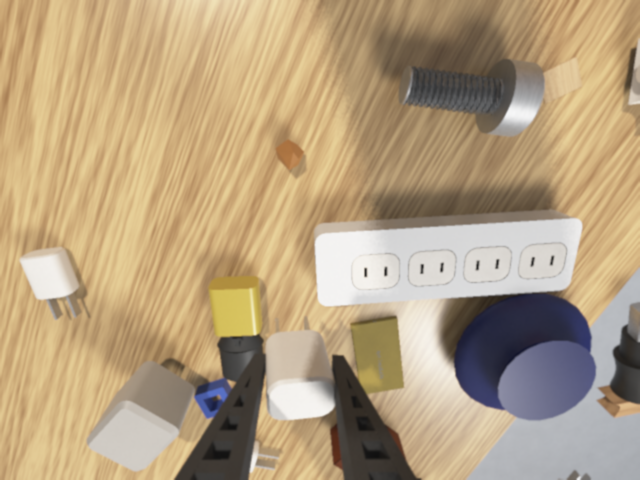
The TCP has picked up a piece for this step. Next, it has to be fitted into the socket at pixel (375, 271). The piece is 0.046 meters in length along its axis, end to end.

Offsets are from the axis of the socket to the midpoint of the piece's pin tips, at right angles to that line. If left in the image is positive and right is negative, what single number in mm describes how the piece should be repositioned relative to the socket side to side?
-49 mm
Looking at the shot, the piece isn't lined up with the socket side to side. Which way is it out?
Left
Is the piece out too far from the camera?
No
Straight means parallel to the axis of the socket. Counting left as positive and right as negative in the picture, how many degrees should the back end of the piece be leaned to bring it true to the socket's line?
6°
